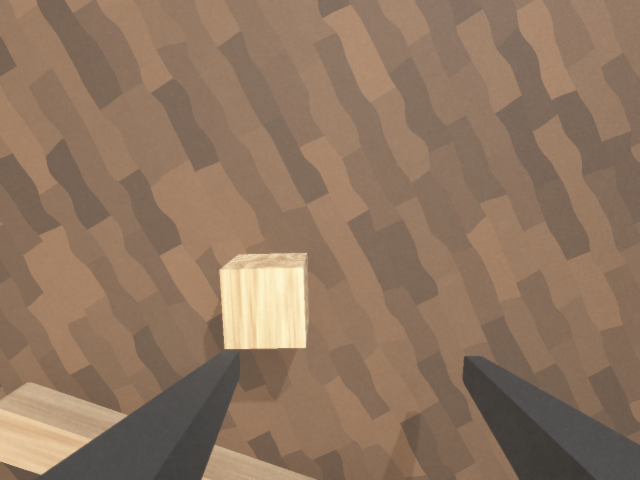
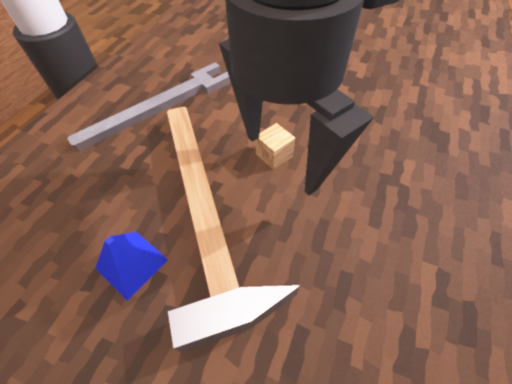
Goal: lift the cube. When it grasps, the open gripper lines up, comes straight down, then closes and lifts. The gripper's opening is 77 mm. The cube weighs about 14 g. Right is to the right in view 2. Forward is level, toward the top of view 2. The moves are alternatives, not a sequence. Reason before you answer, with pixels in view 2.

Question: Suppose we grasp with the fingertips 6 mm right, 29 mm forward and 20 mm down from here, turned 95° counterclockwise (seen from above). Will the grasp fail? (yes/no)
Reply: Open fingertips: [256, 173] and [308, 135]
Their height above the table: 10 mm
Way in: clear.
The fingers overlap it by 18 mm from their tips.
Width at the pads: 27 mm
Once gripped, the pads press on it head-on.
Weight: about 14 g
Center of mass: [274, 146], 12 mm horizontally from the middle of where it's gripped
The pads can hold that.
Answer: no

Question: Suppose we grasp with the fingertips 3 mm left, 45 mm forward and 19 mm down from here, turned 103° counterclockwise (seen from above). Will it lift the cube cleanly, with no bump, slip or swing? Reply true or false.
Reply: Open fingertips: [251, 164] and [295, 123]
Their height above the table: 10 mm
Way in: clear.
The fingers overlap it by 18 mm from their tips.
Width at the pads: 30 mm
Once gripped, the pads press on it about 5° from head-on.
Weight: about 14 g
Center of mass: [274, 146], 6 mm horizontally from the middle of where it's gripped
The pads can hold that.
Answer: true

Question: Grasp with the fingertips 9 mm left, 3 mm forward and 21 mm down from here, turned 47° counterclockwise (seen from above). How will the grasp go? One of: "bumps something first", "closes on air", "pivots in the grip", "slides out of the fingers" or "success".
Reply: Open fingertips: [232, 172] and [308, 177]
Their height above the table: 8 mm
Way in: clear.
Between the pads: nothing. They close 8 mm to the side of it.
Answer: closes on air

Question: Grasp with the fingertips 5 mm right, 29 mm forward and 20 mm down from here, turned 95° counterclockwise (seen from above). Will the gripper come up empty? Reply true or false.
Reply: Open fingertips: [255, 174] and [307, 136]
Their height above the table: 9 mm
Way in: clear.
The fingers overlap it by 19 mm from their tips.
Width at the pads: 27 mm
Once gripped, the pads press on it head-on.
Weight: about 14 g
Center of mass: [274, 146], 12 mm horizontally from the middle of where it's gripped
The pads can hold that.
Answer: false

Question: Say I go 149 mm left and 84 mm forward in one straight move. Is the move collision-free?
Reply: Path of the gripper's tip: [280, 163] to [141, 106]
Height above the table: 29 mm to 29 mm
Nothing is in the way.
Answer: Yes
